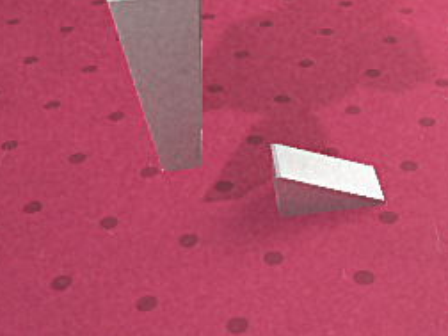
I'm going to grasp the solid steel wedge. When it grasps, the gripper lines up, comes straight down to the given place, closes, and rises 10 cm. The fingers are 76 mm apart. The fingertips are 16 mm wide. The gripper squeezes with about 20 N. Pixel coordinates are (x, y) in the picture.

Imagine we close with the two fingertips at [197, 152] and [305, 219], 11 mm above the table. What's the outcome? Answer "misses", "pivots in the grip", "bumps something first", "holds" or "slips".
slips
